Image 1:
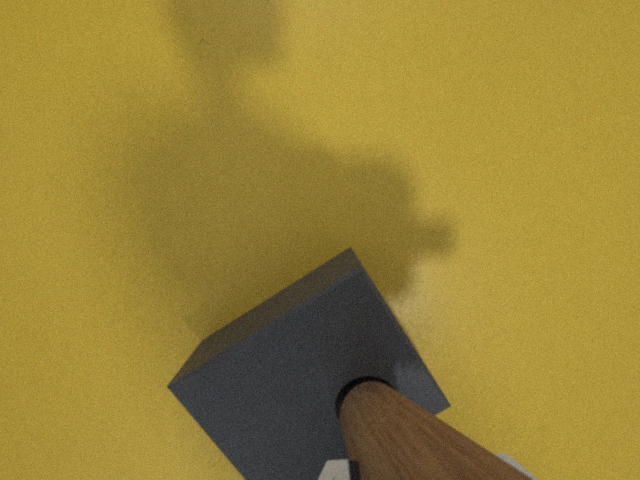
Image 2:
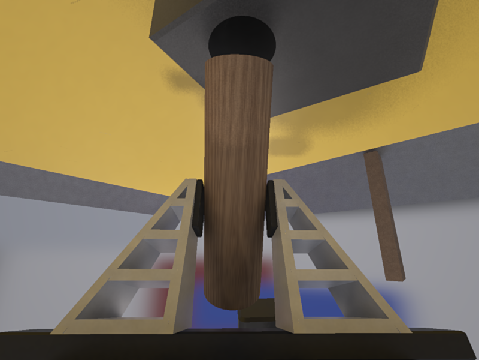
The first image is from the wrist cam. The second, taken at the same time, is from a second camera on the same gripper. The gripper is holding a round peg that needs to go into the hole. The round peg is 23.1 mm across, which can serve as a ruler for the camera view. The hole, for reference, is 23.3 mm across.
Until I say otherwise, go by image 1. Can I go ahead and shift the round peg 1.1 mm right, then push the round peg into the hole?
No. That move goes the wrong way. Tilt the round peg's rear end 7° left and 27° away from the camera, pivoting on its tip. Shift the round peg 1.1 mm left. Then guide it straight in.
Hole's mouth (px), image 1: [367, 405]
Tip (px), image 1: [373, 419]
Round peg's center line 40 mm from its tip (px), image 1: [411, 470]
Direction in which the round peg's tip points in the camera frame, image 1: [-0.04, 0.31, 0.95]
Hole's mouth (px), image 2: [242, 49]
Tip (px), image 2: [239, 66]
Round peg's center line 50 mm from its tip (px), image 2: [234, 208]
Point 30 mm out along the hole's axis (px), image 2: [242, 125]
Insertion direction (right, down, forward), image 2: [0.00, -0.95, 0.30]
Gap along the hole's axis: 7.1 mm
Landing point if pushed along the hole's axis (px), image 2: [239, 50]
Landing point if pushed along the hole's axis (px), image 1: [370, 403]
